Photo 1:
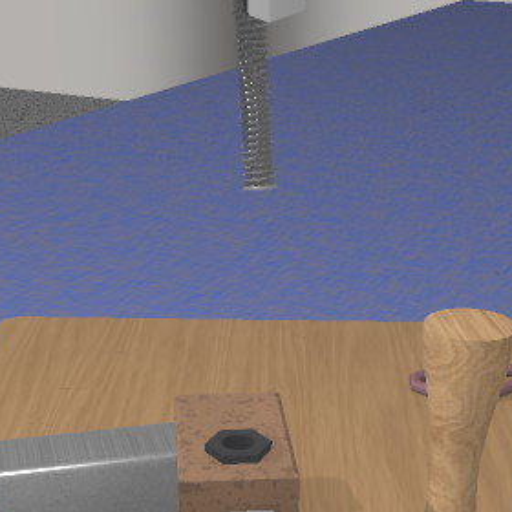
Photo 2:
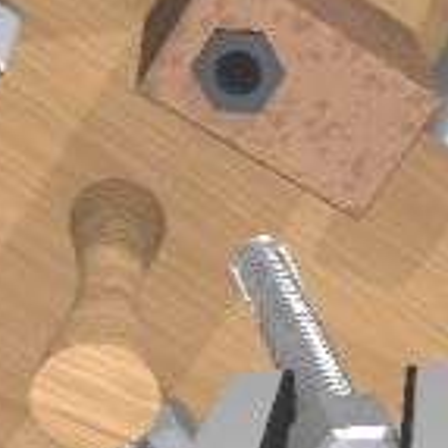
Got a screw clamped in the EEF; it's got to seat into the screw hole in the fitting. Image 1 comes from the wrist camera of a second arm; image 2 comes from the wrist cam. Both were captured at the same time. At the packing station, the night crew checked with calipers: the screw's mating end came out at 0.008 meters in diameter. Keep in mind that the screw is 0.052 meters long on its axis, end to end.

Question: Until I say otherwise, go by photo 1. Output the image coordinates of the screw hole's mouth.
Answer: (238, 442)
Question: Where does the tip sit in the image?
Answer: (260, 188)
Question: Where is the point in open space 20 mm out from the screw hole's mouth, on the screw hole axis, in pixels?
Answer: (237, 365)
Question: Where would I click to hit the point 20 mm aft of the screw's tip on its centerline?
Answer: (254, 91)
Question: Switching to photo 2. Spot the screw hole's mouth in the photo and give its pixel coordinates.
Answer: (238, 73)
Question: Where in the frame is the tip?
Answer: (260, 259)
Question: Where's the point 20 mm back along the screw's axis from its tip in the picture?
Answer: (292, 331)
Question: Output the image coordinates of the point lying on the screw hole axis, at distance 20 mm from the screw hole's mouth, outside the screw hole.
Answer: (241, 112)
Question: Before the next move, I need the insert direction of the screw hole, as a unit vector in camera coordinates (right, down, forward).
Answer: [-0.15, -0.51, 0.85]
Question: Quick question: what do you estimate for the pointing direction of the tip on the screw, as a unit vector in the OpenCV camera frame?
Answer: [-0.32, -0.54, 0.78]
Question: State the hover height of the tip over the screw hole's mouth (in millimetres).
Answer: 59.3
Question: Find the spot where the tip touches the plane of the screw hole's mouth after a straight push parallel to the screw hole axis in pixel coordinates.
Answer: (248, 114)
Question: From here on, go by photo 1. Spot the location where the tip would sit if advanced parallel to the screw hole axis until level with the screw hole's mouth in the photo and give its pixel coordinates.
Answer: (259, 431)
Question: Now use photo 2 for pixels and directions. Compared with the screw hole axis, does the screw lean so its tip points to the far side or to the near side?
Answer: Near side
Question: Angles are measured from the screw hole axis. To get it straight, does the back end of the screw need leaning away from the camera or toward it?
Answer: Toward the camera
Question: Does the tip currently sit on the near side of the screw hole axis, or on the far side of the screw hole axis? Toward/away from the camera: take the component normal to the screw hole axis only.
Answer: Far side
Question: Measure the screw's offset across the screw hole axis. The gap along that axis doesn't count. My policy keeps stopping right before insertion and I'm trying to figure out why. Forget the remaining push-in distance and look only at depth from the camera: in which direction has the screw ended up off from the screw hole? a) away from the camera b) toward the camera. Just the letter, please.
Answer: a
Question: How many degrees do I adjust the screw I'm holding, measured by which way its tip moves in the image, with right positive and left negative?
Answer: 10°
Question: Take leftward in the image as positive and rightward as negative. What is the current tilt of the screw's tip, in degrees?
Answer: 10°
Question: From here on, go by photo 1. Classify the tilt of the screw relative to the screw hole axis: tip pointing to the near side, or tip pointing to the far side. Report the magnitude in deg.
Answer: 10° to the near side
